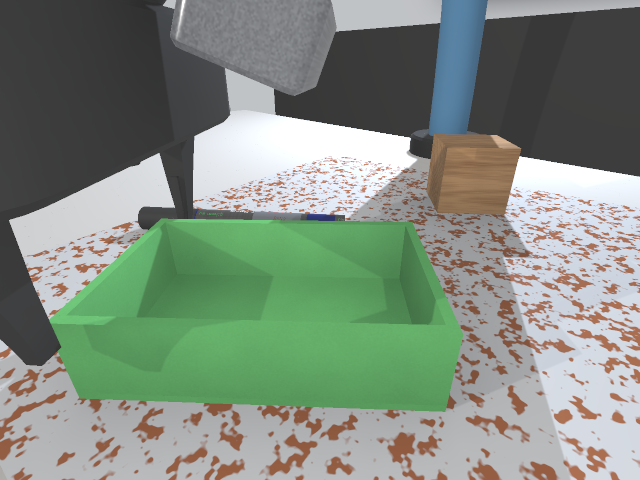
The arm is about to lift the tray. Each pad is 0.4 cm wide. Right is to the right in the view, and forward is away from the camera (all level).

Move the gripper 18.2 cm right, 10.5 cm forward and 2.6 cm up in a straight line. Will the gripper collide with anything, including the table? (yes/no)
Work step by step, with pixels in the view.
Path of the gripper's tip: [136, 270] to [482, 148]
Height above the table: 2.9 cm to 5.5 cm
After 0.9 cm, a finger hits the tray at [78, 323].
Answer: yes
